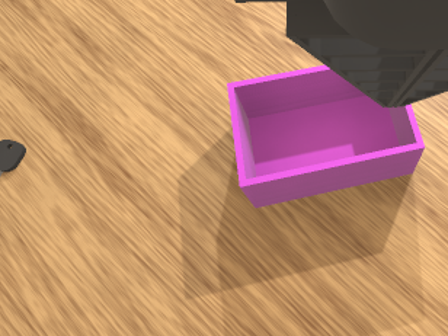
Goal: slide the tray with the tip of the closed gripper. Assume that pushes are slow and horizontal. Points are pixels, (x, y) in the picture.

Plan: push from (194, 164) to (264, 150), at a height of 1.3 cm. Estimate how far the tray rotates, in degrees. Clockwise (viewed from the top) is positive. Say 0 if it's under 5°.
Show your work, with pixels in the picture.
In the picture, it goes mostly right.
The center of mass is at (324, 133).
The push's line passes through the center of mass.
Pushing right, through the center of mass, slides it with almost no turn.
Answer: 0
